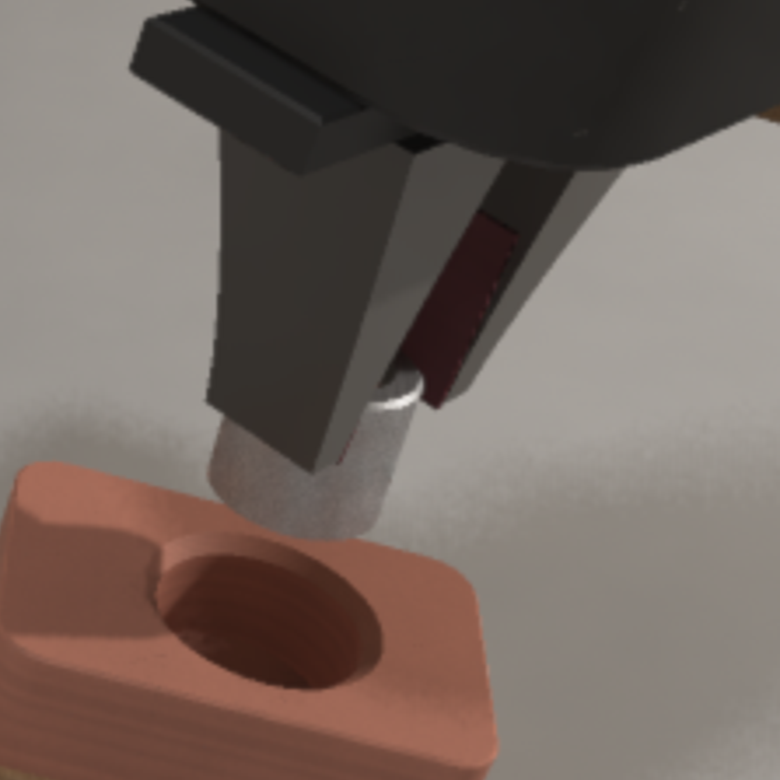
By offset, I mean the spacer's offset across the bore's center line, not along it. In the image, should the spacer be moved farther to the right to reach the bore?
Yes
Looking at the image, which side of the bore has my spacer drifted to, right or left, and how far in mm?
Left, 2.0 mm
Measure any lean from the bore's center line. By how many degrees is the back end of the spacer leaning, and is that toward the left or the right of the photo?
3.5°, toward the left.
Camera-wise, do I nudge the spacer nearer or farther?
nearer
